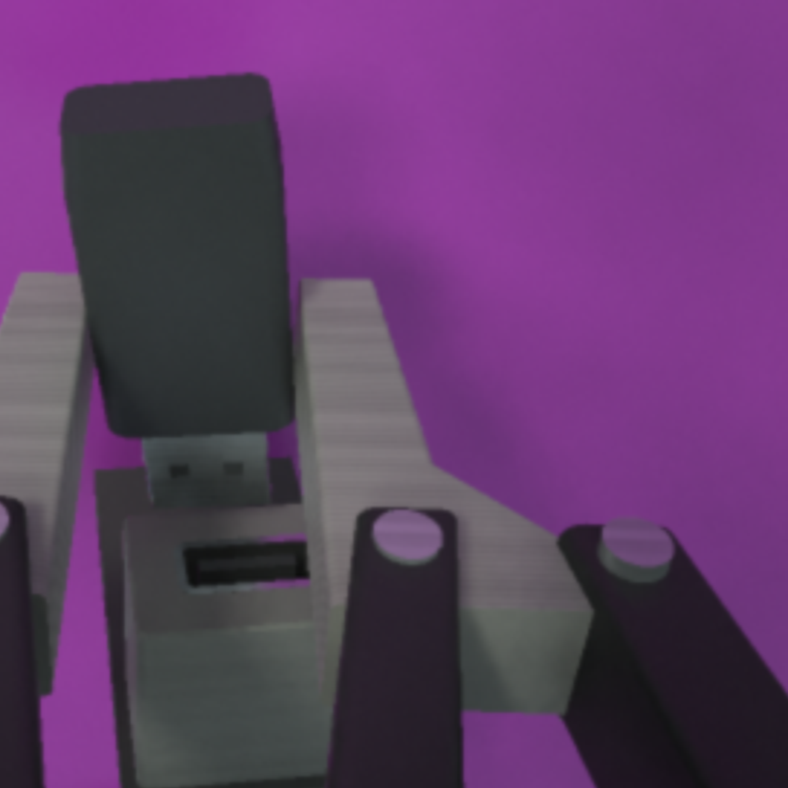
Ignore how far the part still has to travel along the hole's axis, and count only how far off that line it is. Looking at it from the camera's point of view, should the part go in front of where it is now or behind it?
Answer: front
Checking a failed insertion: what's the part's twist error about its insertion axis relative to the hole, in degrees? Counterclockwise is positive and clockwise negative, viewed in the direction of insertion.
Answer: -8°
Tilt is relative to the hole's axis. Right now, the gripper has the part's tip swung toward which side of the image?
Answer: Right
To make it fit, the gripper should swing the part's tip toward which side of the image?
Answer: Left
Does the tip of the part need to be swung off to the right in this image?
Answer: No.
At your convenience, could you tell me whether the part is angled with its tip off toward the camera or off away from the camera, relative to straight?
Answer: Away
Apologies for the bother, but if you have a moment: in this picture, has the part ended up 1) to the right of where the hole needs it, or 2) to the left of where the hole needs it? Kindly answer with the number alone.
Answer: 2
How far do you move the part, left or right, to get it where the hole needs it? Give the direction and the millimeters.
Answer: 4 mm right
